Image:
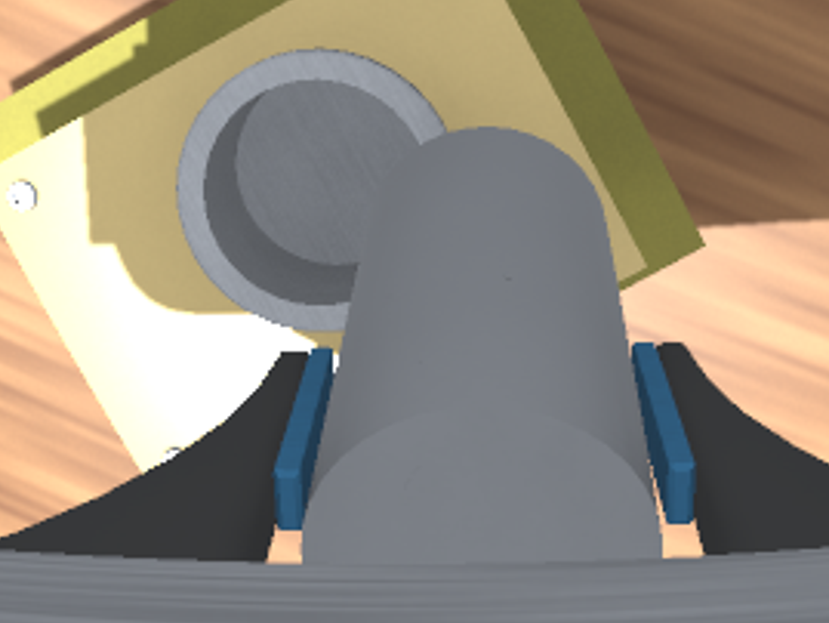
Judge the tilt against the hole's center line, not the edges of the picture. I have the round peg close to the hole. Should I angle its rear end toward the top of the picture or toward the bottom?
Top
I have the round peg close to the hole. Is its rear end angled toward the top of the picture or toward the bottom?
Bottom
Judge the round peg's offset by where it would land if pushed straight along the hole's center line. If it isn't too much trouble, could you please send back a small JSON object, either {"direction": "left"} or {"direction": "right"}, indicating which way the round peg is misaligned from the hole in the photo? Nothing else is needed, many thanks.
{"direction": "right"}
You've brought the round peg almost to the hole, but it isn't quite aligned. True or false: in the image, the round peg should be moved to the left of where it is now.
True
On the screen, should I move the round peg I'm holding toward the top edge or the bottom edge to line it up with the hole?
top
